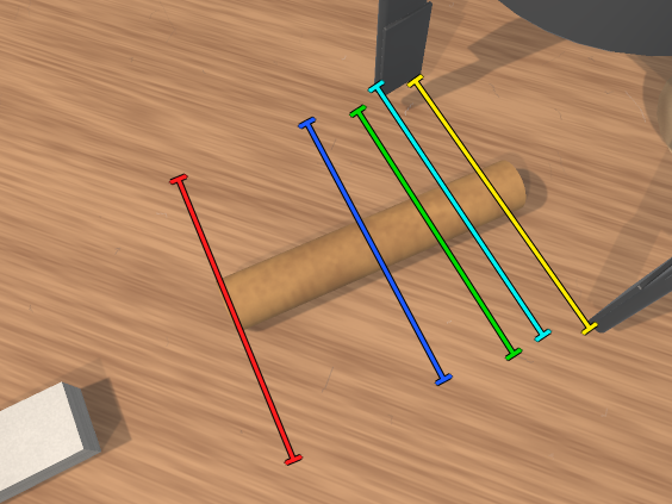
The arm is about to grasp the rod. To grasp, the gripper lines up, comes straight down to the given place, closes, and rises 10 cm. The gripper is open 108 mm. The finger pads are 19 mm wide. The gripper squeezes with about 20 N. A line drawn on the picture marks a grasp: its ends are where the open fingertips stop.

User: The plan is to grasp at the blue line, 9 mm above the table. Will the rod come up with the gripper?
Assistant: Yes
